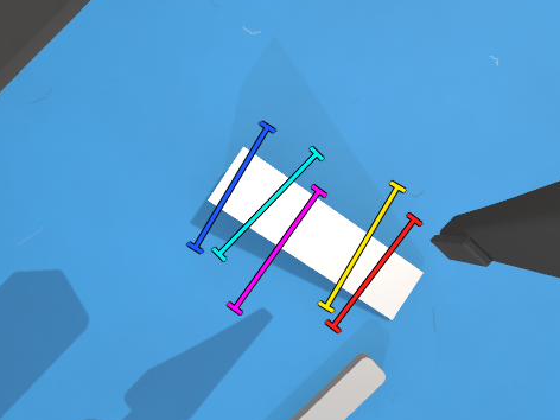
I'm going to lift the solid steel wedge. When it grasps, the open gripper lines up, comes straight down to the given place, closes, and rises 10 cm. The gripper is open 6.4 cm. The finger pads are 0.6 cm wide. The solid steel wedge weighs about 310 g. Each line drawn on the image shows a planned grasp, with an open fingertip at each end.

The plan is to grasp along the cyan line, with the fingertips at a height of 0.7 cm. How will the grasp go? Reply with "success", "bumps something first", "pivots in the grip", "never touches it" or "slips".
success
